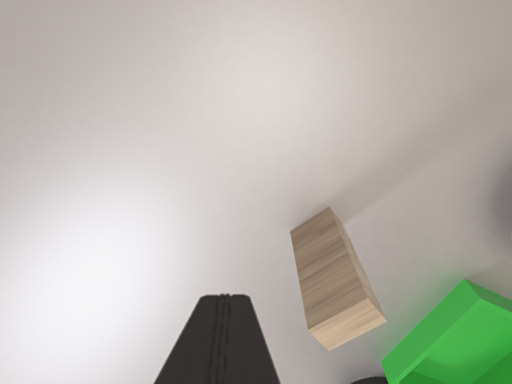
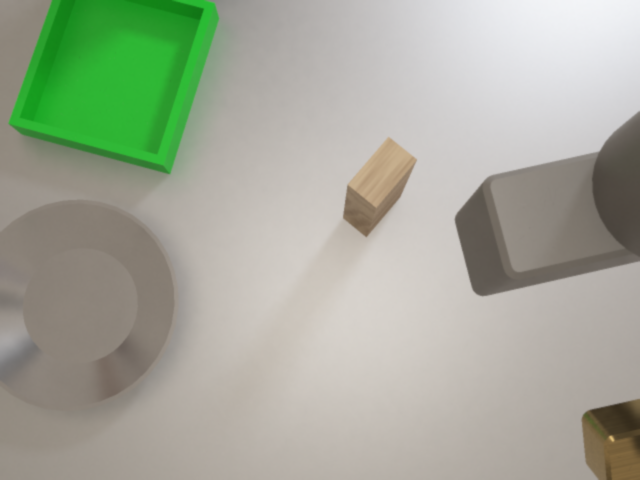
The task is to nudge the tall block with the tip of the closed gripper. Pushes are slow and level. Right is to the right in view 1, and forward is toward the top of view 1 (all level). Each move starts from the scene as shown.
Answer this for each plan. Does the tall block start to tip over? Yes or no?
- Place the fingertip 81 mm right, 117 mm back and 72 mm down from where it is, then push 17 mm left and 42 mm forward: Yes
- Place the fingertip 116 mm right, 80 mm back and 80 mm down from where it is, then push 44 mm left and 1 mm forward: Yes
